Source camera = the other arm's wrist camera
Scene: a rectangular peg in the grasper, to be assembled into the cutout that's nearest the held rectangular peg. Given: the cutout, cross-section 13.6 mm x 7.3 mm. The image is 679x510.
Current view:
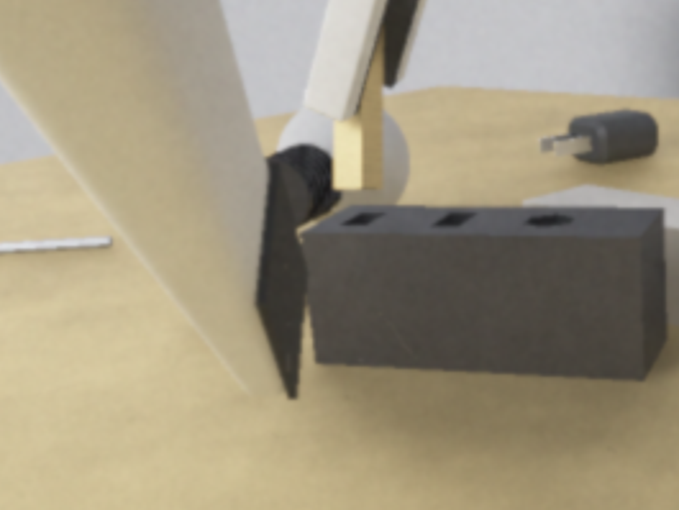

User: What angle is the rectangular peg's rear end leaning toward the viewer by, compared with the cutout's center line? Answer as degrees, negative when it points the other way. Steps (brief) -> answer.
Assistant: If it were straight, the rectangular peg would be seen about 79° from end-on
It's seen about 91° from end-on
Its rear end leans 91 - 79 = 12° away from the viewer, so its bottom points toward the viewer
Answer: -12
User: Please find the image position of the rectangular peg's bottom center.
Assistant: [359, 188]
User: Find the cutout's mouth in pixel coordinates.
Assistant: [363, 218]
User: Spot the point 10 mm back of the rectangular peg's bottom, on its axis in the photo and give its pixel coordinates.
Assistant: [359, 147]
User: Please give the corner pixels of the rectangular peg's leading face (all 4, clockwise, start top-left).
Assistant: [334, 188], [361, 188], [383, 189], [357, 189]
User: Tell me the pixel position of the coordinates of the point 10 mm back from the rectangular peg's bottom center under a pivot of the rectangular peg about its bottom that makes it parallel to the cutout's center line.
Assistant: [355, 148]
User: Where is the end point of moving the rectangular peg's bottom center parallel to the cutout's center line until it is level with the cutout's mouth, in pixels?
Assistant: [362, 221]
